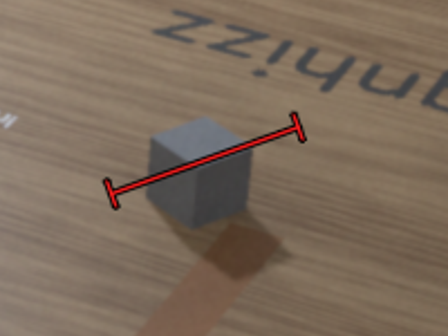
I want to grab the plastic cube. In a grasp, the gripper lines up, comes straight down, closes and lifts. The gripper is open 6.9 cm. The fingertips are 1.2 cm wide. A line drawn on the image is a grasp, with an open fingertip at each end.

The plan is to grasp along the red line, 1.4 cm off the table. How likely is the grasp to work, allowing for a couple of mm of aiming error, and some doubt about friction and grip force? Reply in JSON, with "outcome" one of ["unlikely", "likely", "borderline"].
{"outcome": "likely"}
